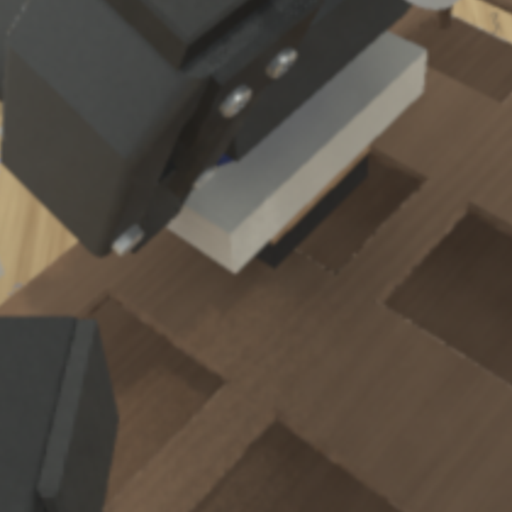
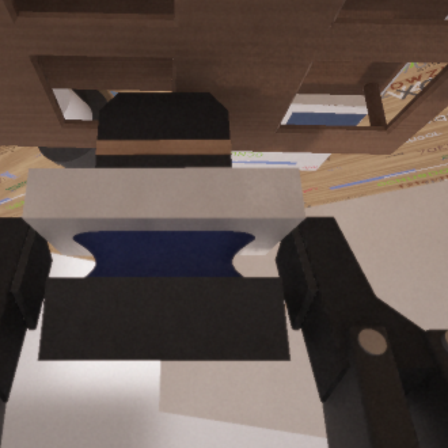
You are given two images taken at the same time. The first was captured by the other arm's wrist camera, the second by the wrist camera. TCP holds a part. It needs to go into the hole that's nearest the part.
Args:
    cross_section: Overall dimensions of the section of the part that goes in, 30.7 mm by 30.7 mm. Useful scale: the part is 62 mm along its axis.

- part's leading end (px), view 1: (267, 209)
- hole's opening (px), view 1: (321, 187)
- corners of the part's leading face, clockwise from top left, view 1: (193, 216), (262, 154), (342, 202), (274, 269)
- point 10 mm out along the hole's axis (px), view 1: (322, 157)
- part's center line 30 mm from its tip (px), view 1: (259, 110)
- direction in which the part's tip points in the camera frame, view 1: [0.01, 0.63, 0.78]
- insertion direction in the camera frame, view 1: [0.00, 0.64, 0.77]
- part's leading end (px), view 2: (163, 115)
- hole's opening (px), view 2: (111, 98)
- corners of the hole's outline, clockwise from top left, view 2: (33, 57), (172, 60), (170, 128), (64, 126)
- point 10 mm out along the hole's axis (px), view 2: (108, 130)
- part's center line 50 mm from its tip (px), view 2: (164, 302)
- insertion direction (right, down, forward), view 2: [0.03, -0.92, 0.38]
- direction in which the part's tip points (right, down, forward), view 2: [0.00, -0.92, 0.38]
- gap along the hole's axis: 3.2 mm
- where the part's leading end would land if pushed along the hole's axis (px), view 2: (164, 106)
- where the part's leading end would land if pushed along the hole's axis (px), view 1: (268, 218)
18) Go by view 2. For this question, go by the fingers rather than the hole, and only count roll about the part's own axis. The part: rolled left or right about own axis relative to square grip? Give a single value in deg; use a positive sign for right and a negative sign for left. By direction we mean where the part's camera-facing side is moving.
0.0
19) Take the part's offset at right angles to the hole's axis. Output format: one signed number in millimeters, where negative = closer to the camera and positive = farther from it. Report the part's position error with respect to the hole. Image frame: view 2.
2.2
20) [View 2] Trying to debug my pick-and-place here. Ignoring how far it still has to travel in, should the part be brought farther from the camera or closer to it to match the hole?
Closer
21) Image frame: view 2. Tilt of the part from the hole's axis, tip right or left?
left
